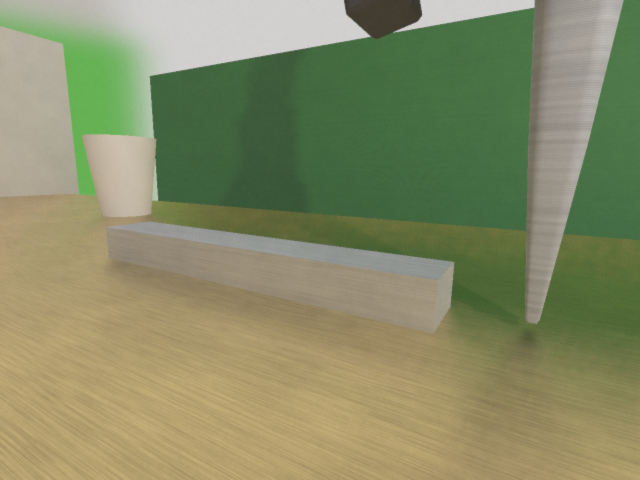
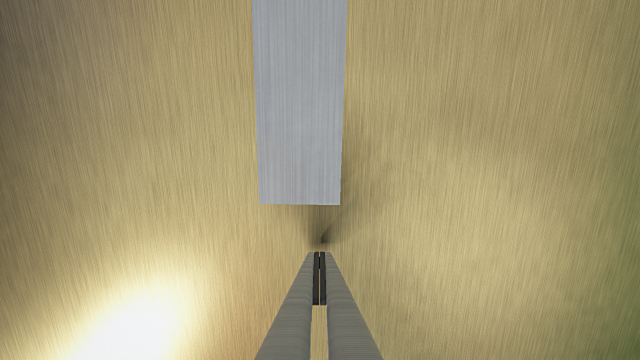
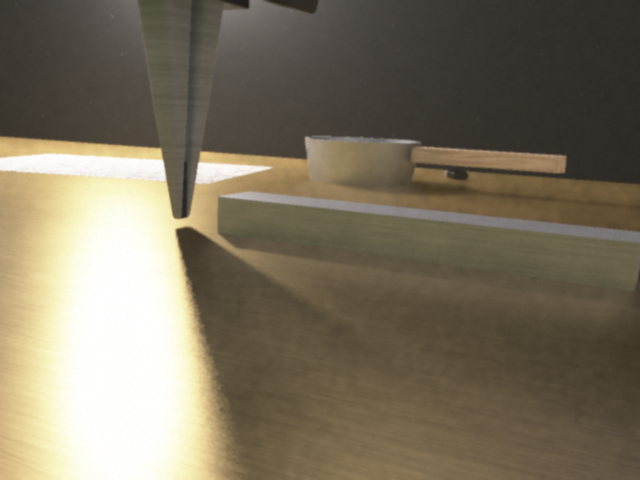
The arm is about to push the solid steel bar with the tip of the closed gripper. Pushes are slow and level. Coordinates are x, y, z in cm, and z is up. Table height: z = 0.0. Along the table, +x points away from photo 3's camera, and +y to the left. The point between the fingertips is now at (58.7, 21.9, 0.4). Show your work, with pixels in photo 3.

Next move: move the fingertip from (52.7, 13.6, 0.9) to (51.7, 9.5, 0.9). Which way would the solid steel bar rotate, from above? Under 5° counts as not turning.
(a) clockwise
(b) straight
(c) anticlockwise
Center of mass: (409, 232)
Path: (328, 234) to (415, 242)
Looking along the push, its line passes 1.6 cm right of the center of mass.
The fingertip meets that side 77° from head-on, so it slides along it, and the force ends up near the center of mass.
Answer: b
